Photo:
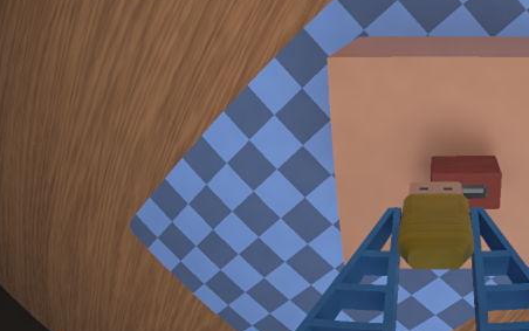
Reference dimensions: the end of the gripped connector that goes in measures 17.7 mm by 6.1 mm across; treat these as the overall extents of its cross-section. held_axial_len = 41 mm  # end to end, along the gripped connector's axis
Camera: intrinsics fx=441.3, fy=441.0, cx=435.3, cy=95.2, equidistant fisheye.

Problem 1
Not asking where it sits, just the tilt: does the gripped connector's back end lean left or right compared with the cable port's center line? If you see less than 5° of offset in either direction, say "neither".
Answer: neither
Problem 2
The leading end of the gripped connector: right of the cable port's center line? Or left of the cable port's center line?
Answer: Left
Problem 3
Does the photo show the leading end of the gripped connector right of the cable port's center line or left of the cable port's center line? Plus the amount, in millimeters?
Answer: 11 mm left
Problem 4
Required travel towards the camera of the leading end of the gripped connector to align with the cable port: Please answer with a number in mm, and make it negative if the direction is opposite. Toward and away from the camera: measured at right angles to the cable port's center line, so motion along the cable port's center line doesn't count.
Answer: -16
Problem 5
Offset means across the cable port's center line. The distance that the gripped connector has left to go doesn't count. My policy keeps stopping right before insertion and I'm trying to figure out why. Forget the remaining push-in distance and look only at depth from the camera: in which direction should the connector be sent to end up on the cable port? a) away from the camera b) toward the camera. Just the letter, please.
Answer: a
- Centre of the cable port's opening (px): (466, 191)
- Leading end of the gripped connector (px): (435, 189)
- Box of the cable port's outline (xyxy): [444, 184, 488, 198]
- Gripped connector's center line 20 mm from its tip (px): (435, 219)
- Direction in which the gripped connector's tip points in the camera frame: [0.00, -0.24, 0.97]
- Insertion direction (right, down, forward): [0.00, -0.24, 0.97]
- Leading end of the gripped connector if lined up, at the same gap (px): (471, 227)
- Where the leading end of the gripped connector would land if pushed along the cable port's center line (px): (435, 157)
